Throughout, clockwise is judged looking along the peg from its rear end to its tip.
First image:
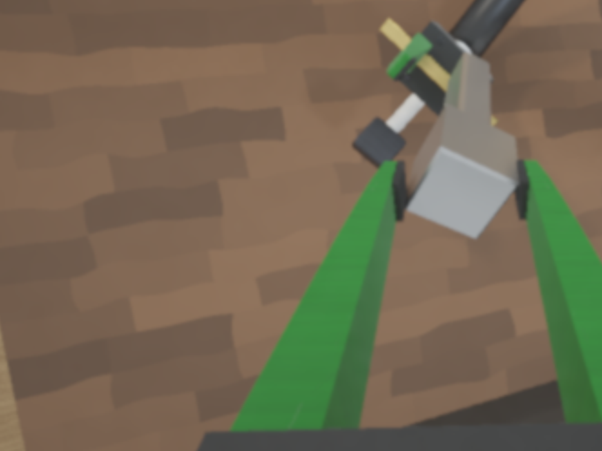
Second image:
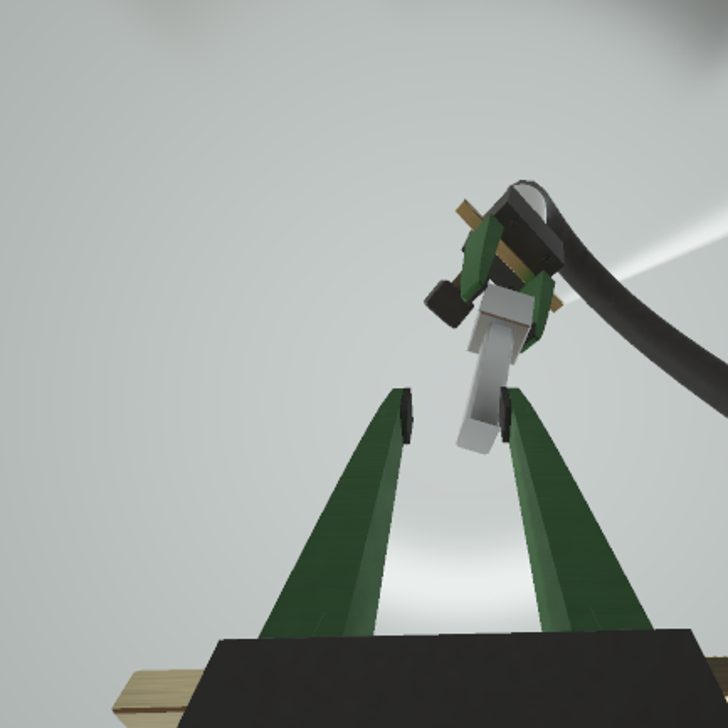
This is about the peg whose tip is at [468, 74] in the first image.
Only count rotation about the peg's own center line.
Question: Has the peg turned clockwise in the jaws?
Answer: Yes
